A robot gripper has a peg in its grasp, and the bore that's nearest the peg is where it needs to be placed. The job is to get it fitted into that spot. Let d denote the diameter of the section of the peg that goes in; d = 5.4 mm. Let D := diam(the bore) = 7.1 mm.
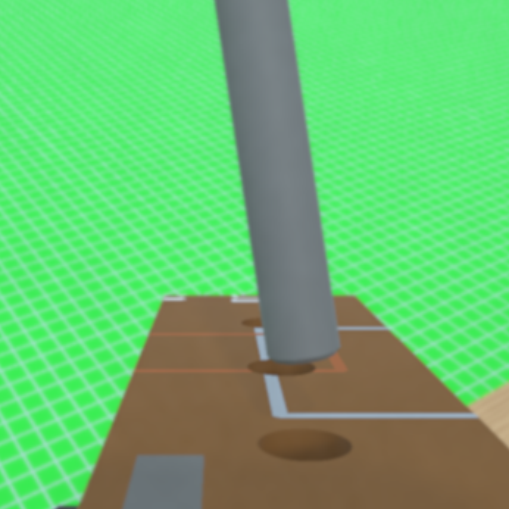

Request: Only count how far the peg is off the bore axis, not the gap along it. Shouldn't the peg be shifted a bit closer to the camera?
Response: No

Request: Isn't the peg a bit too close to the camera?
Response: Yes

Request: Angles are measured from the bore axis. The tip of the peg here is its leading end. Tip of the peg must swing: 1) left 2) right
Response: 1

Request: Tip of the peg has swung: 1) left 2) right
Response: 2

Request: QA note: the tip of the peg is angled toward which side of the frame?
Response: Right
